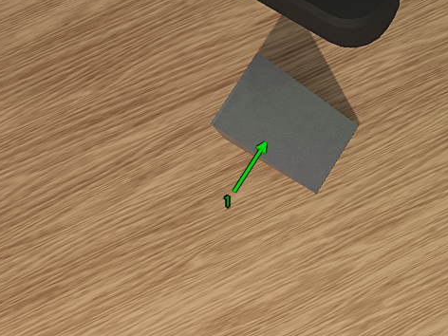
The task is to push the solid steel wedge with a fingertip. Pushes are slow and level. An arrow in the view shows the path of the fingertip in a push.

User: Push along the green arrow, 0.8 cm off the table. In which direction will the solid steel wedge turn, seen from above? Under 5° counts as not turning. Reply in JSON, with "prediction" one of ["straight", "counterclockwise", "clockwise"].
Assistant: {"prediction": "straight"}

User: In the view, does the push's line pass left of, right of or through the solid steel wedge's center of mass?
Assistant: Through it

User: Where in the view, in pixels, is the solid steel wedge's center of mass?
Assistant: [275, 119]

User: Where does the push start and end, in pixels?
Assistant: From [234, 190] to [265, 143]
